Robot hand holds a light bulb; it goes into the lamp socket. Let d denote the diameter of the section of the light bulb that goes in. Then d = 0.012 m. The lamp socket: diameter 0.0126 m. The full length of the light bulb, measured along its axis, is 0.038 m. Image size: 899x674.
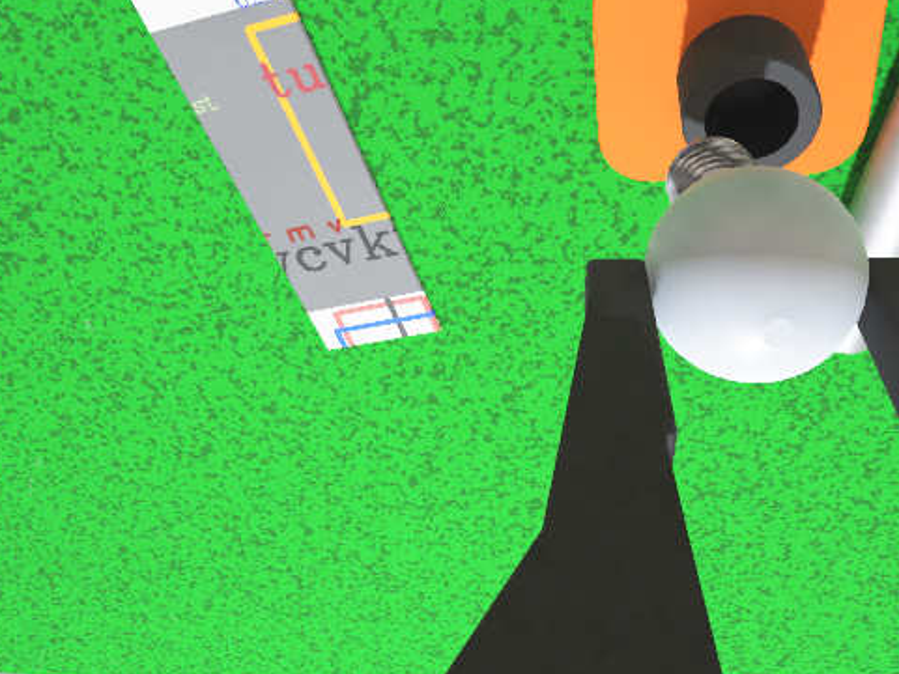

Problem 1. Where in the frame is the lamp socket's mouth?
(751, 120)
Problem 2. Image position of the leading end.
(710, 176)
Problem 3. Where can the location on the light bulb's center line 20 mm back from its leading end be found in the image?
(741, 247)
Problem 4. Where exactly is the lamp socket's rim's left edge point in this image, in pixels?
(704, 130)
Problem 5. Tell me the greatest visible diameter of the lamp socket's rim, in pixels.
97
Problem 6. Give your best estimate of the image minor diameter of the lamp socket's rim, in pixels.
79
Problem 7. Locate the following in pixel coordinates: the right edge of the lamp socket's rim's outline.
(799, 110)
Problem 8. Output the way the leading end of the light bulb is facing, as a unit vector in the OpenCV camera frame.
[0.01, -0.52, 0.85]
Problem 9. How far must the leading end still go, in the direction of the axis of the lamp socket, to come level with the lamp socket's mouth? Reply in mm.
8.8 mm
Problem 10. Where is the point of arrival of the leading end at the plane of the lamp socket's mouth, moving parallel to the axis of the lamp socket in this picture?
(705, 141)
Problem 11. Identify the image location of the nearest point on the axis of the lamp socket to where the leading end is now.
(758, 154)
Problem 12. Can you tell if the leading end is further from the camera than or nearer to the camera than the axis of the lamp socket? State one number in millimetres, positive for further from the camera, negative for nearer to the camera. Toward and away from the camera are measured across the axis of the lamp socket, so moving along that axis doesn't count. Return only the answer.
+1.8
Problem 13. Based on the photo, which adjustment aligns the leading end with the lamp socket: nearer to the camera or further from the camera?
nearer
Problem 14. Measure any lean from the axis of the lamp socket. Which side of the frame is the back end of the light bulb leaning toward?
Right
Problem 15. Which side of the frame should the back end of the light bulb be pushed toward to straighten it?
Left
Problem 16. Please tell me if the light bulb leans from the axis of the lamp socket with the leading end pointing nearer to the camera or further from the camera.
further
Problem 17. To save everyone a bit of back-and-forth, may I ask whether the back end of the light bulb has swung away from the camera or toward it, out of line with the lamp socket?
Toward
